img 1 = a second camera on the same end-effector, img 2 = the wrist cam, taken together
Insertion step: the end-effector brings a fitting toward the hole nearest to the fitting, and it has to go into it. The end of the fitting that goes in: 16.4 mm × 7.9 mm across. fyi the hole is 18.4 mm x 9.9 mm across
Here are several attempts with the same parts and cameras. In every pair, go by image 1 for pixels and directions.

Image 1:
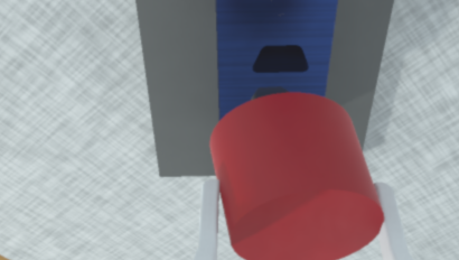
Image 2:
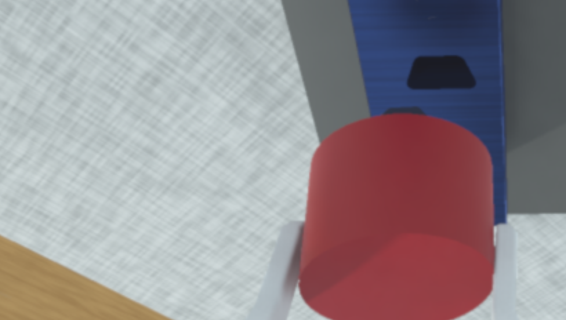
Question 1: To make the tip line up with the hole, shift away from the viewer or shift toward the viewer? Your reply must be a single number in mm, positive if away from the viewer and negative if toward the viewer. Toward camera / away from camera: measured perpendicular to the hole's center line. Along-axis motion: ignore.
4.2
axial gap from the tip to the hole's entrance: 25.1 mm

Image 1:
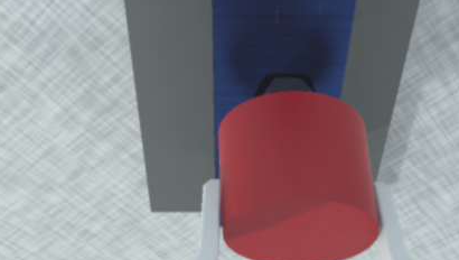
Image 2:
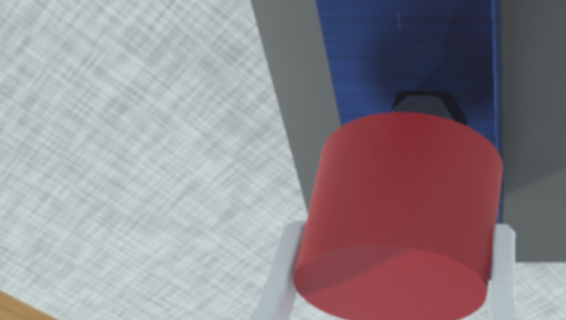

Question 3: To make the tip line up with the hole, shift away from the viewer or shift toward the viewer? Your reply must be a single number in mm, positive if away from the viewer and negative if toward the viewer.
2.5
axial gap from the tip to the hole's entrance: 2.1 mm

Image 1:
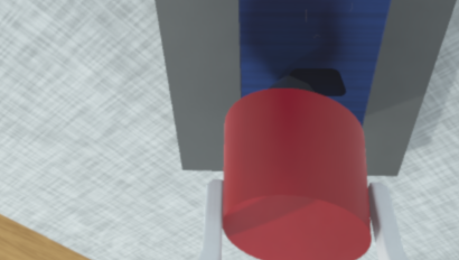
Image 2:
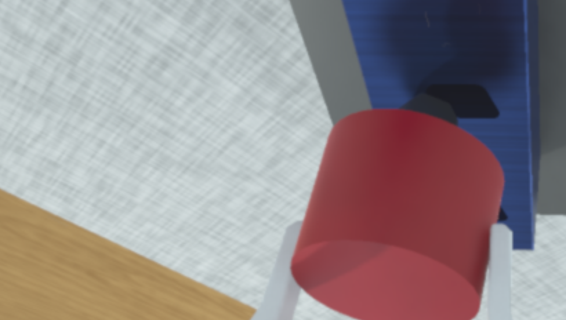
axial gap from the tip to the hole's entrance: 1.4 mm
